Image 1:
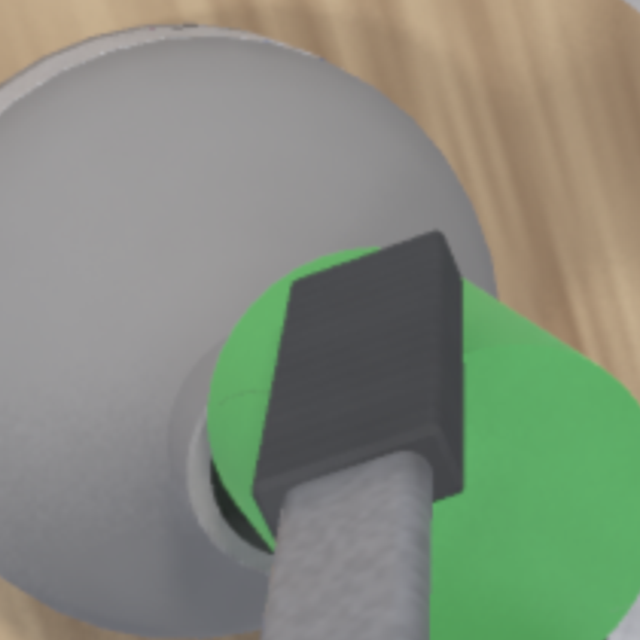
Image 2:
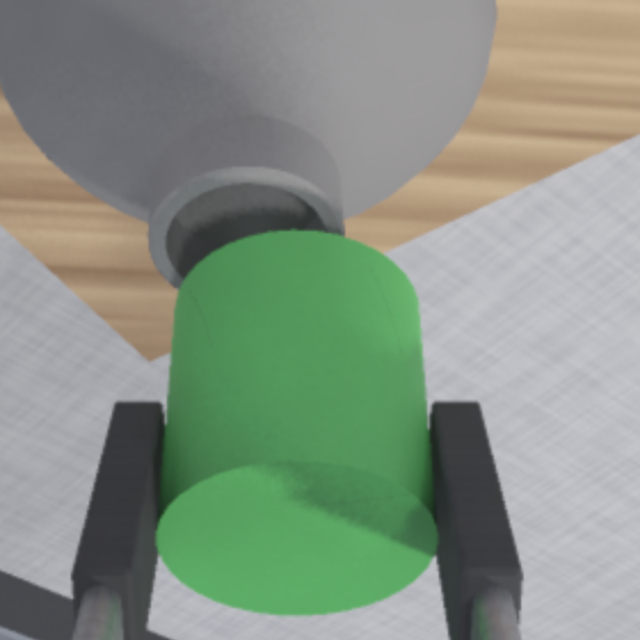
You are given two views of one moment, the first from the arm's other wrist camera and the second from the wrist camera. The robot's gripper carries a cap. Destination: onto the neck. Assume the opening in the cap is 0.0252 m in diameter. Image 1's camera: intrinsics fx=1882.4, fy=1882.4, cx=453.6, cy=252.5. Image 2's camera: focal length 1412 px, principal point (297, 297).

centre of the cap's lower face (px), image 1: (360, 401)
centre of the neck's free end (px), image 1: (309, 462)
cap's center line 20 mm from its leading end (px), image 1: (442, 475)
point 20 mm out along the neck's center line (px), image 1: (373, 537)
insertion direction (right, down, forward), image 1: [-0.34, -0.21, 0.92]
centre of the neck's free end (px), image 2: (247, 244)
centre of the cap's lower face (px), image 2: (297, 315)
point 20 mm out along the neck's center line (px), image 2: (249, 372)
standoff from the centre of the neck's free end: 0.61 cm
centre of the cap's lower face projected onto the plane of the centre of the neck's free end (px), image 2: (295, 279)
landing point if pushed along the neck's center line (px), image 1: (341, 382)
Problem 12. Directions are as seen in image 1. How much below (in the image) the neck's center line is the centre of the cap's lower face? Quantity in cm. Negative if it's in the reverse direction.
-0.76
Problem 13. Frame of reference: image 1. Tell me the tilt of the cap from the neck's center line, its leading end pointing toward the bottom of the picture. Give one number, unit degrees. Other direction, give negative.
-1
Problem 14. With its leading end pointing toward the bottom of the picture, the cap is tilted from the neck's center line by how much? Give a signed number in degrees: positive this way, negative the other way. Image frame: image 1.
-1
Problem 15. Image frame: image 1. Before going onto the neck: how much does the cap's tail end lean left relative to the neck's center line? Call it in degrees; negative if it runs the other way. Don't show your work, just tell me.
-2
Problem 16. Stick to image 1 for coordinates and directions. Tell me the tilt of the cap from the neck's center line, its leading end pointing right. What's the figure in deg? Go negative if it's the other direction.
-2
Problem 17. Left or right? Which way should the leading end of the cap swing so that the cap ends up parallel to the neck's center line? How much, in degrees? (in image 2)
2° left
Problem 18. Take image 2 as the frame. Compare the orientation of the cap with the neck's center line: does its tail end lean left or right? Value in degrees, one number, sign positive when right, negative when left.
-2
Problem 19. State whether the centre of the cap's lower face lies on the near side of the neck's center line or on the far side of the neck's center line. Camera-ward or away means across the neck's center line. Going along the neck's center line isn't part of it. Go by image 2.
far side
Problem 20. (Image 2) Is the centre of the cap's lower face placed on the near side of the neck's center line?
no
